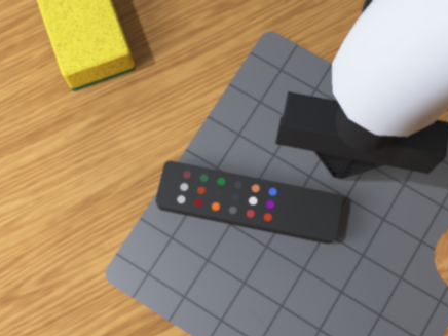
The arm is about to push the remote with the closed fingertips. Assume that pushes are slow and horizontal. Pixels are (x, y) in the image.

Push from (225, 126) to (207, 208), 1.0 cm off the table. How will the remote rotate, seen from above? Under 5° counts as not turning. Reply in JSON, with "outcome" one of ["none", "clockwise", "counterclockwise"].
{"outcome": "counterclockwise"}
